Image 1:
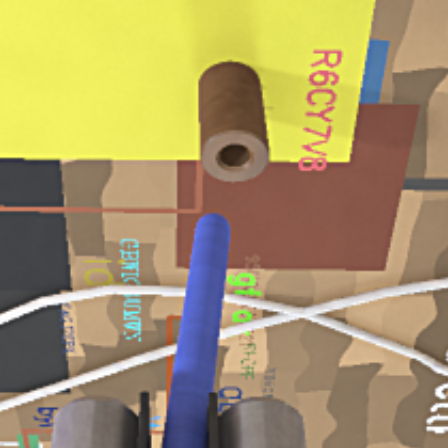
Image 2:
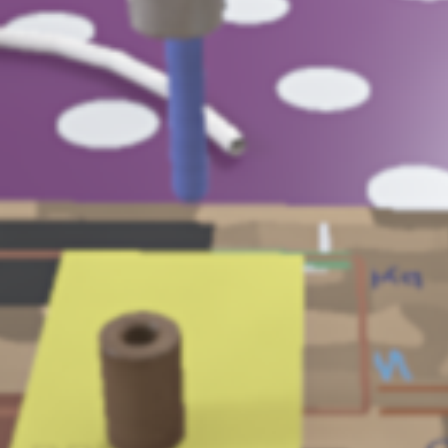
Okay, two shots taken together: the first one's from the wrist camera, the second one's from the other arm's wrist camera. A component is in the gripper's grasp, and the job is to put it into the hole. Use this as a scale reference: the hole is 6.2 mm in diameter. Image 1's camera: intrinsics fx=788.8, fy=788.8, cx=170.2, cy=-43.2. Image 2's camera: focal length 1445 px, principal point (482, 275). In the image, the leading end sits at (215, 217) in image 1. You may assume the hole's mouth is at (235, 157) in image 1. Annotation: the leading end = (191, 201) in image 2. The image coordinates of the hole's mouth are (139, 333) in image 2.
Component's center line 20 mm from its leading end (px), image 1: (200, 325)
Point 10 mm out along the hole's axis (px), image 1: (238, 196)
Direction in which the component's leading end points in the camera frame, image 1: [0.15, -0.51, 0.84]
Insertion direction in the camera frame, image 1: [0.01, -0.51, 0.86]
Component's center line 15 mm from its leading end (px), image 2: (187, 115)
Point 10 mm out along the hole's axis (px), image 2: (136, 284)
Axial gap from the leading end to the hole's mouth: 23.2 mm
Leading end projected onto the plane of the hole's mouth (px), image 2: (196, 316)
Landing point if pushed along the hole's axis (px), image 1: (210, 122)
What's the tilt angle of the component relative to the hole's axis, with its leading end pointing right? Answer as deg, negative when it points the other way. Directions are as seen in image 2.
0
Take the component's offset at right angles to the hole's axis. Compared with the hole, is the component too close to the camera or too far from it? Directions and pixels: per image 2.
Too far
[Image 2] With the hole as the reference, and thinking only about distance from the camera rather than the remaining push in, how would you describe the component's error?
Further from the camera than the target
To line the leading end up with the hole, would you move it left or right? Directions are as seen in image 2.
Left
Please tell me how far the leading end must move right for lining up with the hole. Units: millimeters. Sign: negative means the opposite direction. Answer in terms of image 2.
-9.7
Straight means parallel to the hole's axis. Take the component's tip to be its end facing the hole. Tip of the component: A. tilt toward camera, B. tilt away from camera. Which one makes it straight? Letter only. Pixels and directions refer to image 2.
B
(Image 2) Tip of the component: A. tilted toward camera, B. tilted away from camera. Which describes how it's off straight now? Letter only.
A
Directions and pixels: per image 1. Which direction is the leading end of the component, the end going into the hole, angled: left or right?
right
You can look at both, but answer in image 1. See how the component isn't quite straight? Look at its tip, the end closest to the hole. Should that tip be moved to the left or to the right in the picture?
Left
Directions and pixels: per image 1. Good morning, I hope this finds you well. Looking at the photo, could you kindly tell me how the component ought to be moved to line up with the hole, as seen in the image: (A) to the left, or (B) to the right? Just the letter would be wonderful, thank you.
B
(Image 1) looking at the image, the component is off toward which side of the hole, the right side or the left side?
the left side
